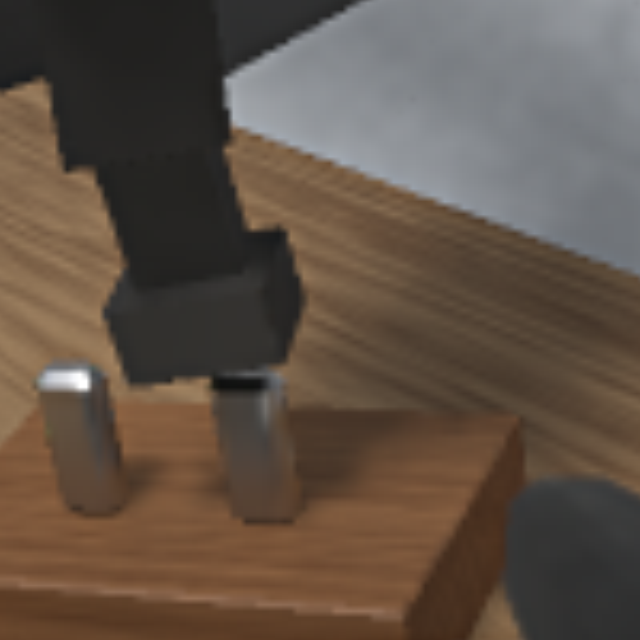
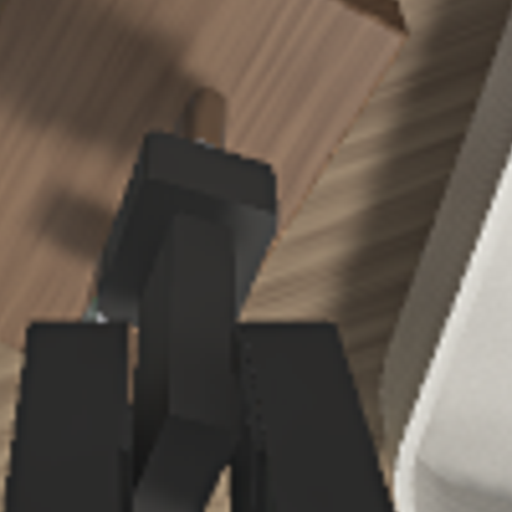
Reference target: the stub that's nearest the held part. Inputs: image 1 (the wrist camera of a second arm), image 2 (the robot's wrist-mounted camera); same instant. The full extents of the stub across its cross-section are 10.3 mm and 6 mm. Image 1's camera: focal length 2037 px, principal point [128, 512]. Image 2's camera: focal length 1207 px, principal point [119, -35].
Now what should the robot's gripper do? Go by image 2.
Tilt the held part's rear end 4° left and 7° toward the camera, pivoting on its leading end. Turn it 10° clockwise, as seen from its rear end. Move the held part 2.6 mm toward the camera. Then guide it straight on.
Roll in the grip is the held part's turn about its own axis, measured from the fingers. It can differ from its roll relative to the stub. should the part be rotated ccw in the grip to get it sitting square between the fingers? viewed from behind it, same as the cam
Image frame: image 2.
yes
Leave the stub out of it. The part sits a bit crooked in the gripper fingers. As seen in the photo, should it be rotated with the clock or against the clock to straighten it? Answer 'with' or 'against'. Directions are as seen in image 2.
against
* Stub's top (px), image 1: [243, 372]
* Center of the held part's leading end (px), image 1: [218, 344]
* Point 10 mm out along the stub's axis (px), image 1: [231, 301]
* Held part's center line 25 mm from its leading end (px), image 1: [162, 170]
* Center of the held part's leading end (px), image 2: [186, 213]
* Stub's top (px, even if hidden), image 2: [192, 180]
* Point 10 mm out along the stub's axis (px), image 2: [186, 215]
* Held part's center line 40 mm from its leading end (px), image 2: [181, 449]
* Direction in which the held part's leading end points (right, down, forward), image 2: [0.06, -0.39, 0.92]
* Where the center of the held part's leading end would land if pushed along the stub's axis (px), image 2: [188, 198]
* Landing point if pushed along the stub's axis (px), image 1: [223, 374]
